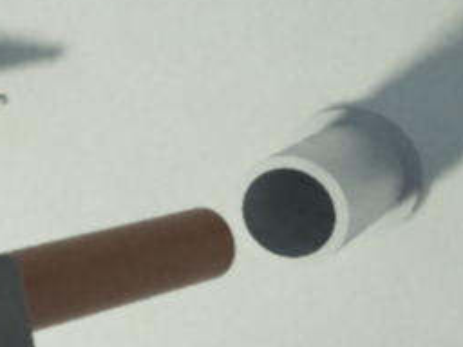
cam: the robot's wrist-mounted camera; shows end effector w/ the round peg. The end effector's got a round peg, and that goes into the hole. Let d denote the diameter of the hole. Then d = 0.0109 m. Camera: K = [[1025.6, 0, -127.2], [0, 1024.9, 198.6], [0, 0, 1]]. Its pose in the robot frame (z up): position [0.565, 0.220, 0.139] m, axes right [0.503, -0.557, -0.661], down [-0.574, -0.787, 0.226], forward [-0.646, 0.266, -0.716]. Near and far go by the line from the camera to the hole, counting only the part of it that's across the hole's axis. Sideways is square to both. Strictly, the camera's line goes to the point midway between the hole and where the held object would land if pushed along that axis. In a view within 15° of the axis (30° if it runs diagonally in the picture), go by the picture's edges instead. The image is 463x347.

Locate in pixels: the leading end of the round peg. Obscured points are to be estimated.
[211, 241]

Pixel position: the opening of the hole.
[287, 213]

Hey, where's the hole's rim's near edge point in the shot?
[326, 189]

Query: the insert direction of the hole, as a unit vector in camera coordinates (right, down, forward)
[0.66, -0.23, 0.72]

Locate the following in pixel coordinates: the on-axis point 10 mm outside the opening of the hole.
[253, 234]

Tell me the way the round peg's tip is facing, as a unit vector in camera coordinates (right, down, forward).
[0.83, -0.15, 0.55]

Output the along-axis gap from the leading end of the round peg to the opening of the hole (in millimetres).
10.3 mm

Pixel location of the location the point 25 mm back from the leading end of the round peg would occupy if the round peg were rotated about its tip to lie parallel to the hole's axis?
[99, 308]

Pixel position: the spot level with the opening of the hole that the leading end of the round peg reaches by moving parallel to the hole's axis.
[247, 219]

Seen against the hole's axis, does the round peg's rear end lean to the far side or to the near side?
far side

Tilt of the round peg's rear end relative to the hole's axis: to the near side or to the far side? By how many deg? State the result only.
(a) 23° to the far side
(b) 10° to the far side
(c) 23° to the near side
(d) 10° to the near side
b

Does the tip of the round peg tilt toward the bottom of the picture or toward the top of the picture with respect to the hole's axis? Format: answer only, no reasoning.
down

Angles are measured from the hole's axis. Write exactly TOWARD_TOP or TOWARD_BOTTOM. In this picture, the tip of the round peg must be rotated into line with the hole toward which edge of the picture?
TOWARD_TOP

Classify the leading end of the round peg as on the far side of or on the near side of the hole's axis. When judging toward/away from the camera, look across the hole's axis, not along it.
far side

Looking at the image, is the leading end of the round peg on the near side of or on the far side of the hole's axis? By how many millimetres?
far side, 4.6 mm

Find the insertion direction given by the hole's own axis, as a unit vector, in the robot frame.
[0.00, 0.00, -1.00]

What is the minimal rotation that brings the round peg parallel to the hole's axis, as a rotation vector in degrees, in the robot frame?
[11, 9, 0]

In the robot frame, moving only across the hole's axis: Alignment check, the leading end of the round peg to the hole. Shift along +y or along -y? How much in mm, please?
-y, 2.2 mm

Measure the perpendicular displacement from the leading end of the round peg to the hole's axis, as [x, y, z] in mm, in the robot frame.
[4.4, -2.2, 0.0]
